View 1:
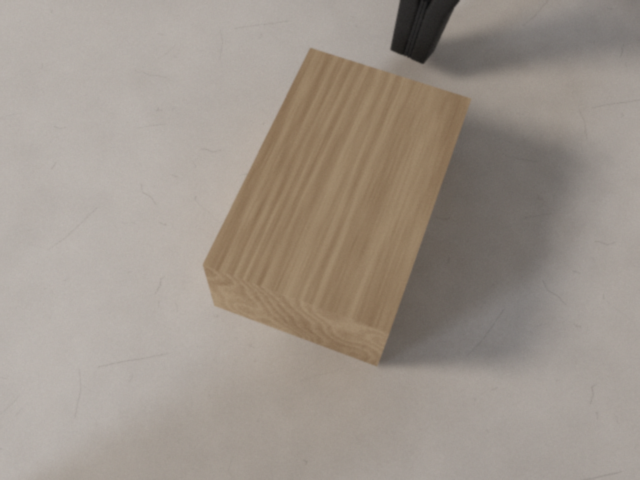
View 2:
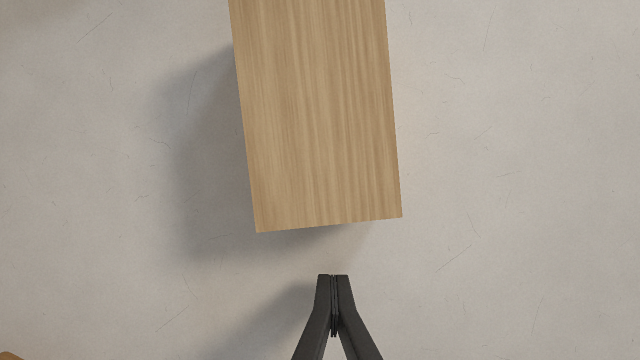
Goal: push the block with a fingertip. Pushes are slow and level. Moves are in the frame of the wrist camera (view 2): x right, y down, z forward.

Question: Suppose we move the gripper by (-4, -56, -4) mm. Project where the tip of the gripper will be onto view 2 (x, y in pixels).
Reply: (323, 171)

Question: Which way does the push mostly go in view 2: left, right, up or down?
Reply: up

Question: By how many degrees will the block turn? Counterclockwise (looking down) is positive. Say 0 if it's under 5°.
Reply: 0
